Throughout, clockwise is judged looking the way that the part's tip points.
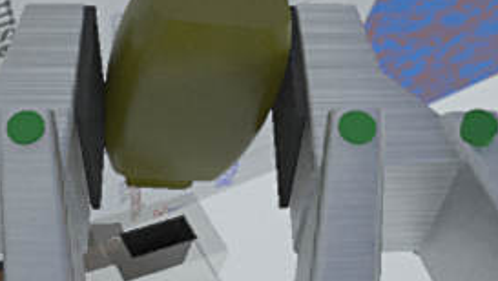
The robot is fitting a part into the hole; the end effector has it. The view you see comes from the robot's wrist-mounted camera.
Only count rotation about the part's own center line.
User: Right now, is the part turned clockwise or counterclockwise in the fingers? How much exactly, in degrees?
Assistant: Counterclockwise, 4°

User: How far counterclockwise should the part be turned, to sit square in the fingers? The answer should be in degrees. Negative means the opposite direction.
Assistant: -4
